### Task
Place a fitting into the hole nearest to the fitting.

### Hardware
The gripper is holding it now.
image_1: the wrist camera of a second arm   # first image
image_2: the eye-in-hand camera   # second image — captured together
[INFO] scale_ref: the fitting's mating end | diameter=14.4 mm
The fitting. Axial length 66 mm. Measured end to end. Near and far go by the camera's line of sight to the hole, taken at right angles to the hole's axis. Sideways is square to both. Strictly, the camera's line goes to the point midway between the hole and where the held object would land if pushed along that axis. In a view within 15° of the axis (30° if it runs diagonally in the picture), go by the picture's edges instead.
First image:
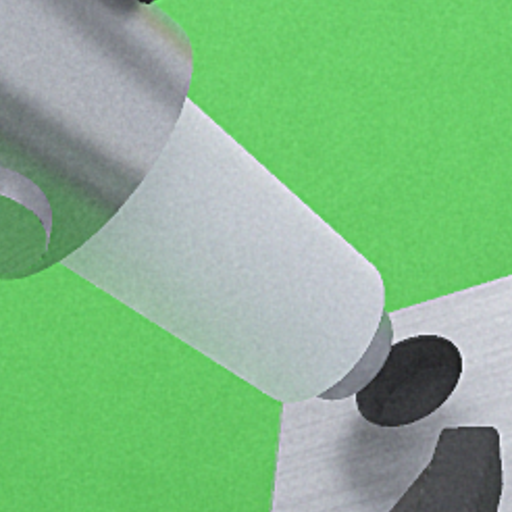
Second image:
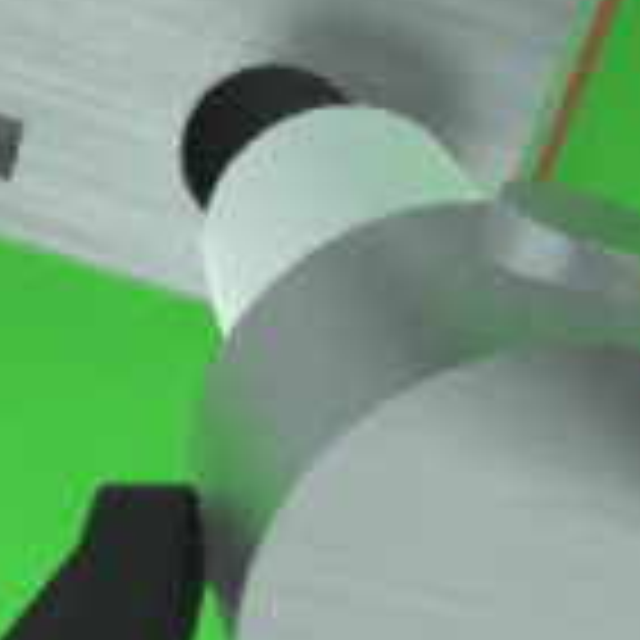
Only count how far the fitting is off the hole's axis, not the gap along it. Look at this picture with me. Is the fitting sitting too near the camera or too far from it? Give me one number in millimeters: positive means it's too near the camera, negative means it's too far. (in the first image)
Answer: -3 mm

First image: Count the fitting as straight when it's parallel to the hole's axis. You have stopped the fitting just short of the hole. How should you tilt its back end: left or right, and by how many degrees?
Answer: Right, 14°

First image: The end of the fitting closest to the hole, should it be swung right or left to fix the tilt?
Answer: It should be swung left.

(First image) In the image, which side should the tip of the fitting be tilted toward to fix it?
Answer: Left

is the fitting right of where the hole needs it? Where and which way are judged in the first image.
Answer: no
